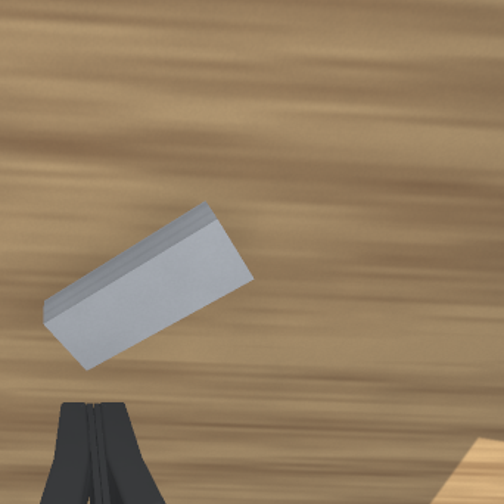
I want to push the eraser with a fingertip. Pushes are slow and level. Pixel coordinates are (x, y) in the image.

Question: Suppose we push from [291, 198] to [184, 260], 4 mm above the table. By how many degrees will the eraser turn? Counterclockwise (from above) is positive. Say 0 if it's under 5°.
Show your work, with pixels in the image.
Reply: In the image, it goes mostly left.
The center of mass is at [142, 290].
The push's line passes through the center of mass.
Pushing left, through the center of mass, slides it with almost no turn.
Answer: 0
